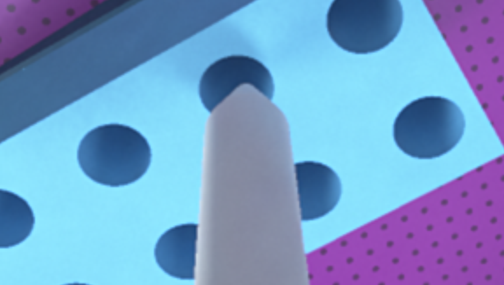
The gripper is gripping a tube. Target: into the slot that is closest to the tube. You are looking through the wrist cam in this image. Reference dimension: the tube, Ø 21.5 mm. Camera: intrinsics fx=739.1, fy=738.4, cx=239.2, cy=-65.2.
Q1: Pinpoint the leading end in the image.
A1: x=245, y=92
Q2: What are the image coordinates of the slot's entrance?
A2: x=236, y=89
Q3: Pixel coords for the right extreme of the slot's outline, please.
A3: x=274, y=85
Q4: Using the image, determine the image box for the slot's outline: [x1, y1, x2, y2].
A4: [198, 55, 274, 121]
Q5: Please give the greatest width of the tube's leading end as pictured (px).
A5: 19 px
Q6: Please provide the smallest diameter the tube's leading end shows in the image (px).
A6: 17 px
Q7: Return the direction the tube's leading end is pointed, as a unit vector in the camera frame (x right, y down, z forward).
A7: [-0.01, -0.32, 0.95]
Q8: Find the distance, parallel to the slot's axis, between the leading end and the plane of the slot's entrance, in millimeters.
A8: 8.5 mm
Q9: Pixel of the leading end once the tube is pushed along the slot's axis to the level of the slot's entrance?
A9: x=244, y=77
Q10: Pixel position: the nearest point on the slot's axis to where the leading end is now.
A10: x=238, y=104
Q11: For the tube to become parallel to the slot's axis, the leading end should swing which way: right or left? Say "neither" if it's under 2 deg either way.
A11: Left
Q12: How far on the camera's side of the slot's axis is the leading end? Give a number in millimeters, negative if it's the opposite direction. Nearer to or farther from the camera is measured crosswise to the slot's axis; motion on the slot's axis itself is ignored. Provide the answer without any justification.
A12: 3.7
